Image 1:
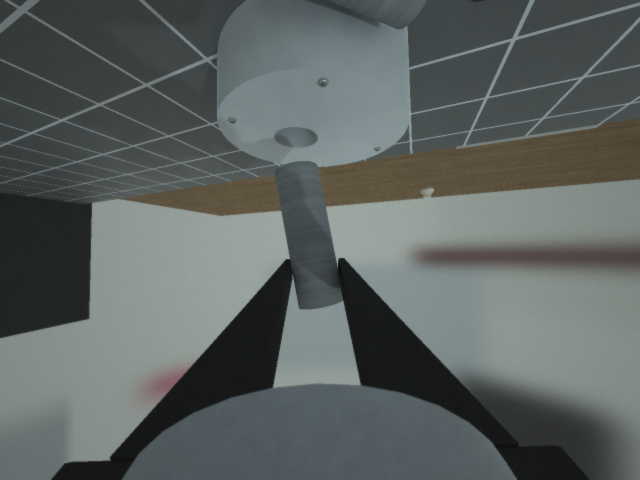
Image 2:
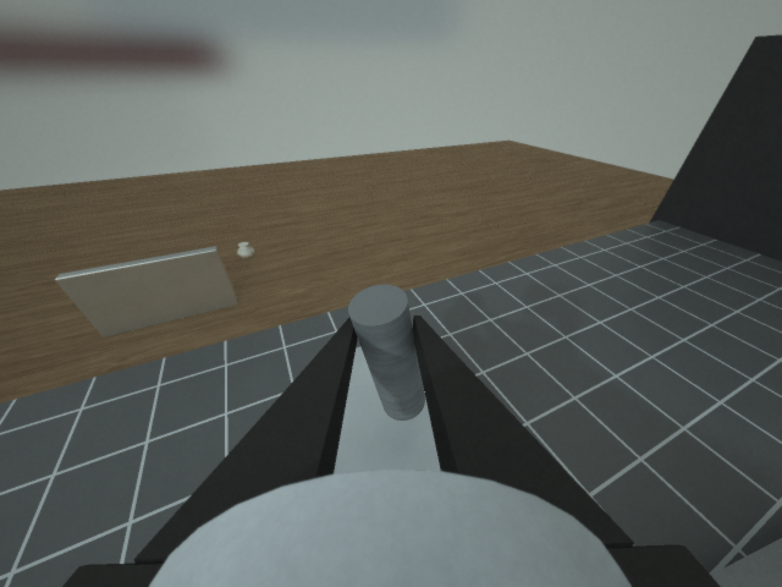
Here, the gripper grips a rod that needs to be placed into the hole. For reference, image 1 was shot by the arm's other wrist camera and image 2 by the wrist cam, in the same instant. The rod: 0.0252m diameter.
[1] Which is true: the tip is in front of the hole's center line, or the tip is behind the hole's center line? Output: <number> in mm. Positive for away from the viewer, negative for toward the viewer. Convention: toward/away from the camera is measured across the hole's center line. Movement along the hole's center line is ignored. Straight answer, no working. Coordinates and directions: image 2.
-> -17
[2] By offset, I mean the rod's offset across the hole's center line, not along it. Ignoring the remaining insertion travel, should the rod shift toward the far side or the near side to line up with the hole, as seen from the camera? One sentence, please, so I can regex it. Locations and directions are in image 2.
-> It should shift toward the far side.
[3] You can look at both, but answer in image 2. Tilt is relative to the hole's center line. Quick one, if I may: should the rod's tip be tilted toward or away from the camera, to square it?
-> Toward
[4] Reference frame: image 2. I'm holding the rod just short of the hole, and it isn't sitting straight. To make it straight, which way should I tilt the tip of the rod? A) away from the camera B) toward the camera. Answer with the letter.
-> B
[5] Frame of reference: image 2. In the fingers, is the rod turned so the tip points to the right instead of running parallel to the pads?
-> Yes
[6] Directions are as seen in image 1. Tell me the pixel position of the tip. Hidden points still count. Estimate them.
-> (296, 170)
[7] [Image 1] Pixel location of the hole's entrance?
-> (296, 138)
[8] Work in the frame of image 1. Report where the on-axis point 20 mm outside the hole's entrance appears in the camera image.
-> (296, 168)
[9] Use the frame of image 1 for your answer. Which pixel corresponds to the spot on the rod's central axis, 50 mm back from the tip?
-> (312, 256)
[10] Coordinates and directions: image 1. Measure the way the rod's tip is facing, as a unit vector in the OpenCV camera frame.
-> [-0.19, -0.98, 0.08]
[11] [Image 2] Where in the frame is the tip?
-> (403, 399)
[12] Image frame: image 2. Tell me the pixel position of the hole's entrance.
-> (402, 400)
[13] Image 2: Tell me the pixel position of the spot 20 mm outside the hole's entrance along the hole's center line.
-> (403, 382)
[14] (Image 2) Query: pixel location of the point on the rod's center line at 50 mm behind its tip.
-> (388, 344)
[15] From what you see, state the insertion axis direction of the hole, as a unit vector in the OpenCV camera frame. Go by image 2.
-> [0.00, 0.80, 0.60]
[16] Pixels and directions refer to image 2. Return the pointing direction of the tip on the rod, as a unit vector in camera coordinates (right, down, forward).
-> [0.17, 0.76, 0.63]
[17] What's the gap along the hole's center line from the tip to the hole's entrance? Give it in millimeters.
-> 27 mm
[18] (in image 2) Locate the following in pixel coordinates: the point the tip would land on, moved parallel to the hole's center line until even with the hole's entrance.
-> (402, 424)
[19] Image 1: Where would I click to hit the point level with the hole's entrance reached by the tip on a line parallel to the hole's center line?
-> (295, 124)
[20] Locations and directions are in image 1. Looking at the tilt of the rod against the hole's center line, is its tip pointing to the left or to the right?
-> Left
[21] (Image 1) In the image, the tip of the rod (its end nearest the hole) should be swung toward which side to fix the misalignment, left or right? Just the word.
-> right
